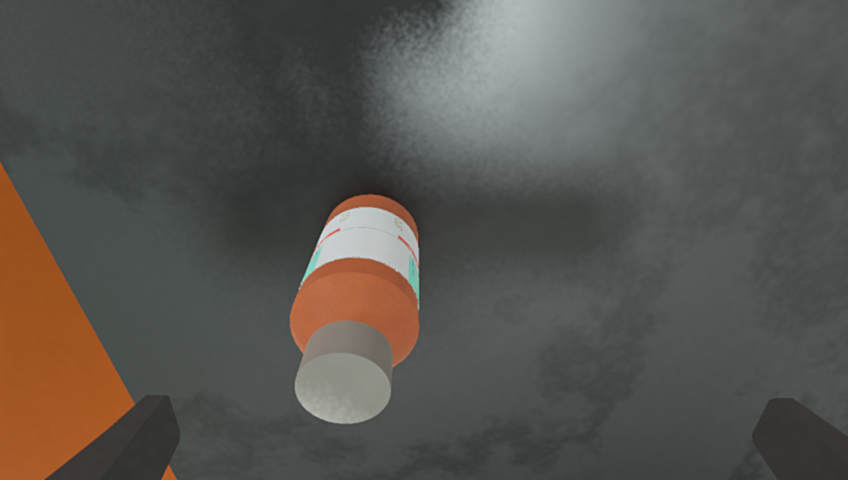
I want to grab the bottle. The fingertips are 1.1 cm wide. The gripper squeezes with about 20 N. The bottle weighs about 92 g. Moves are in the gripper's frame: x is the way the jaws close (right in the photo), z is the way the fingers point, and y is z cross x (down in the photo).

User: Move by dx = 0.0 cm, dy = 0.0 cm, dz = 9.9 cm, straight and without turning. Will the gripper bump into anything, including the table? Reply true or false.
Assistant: false

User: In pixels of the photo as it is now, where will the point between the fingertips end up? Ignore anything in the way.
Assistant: [443, 205]
